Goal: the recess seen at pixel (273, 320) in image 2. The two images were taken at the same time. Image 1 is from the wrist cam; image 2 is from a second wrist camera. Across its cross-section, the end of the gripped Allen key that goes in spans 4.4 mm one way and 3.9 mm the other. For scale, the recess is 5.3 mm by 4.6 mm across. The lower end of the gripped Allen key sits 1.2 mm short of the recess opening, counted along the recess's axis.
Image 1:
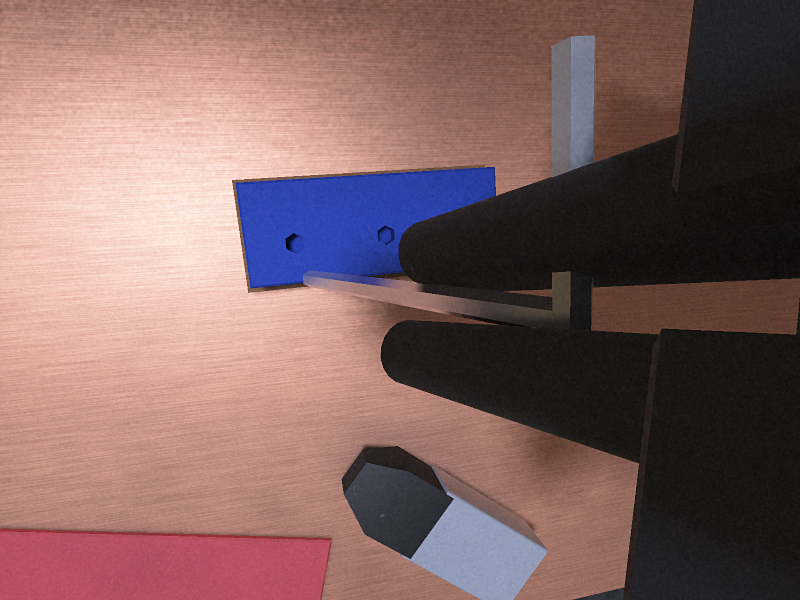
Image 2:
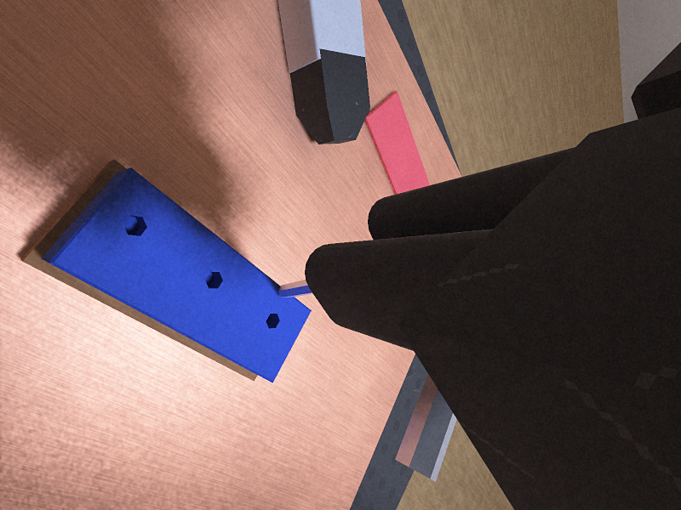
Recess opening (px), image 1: x=294, y=243
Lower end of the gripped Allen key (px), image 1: x=309, y=278
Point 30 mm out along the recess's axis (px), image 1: x=291, y=244
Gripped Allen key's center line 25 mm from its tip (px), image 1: x=352, y=285
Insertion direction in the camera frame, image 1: [-0.20, -0.15, 0.97]
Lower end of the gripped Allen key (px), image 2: x=284, y=291
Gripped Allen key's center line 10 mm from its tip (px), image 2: x=296, y=289
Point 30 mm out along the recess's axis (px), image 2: x=341, y=342
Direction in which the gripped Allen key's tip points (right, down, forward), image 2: [-0.47, 0.14, 0.87]
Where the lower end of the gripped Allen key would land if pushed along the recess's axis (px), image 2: x=282, y=290
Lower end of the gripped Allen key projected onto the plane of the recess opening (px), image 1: x=309, y=278

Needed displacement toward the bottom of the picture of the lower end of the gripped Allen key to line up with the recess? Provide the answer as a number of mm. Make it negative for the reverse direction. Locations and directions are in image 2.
9.8

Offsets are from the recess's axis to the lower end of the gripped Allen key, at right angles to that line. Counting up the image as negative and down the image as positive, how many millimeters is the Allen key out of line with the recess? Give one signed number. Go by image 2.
-9.8 mm

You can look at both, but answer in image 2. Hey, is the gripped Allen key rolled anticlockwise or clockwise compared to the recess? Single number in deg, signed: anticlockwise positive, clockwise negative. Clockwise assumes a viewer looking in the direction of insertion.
-1

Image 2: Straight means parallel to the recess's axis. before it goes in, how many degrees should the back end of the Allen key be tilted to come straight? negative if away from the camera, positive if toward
-19°

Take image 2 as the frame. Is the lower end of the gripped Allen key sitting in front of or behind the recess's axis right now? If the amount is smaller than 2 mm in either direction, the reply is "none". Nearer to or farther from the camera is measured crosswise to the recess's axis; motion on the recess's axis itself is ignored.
none

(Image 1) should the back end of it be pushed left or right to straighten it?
left

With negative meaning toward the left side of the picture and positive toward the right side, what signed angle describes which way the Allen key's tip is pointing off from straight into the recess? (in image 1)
-20°
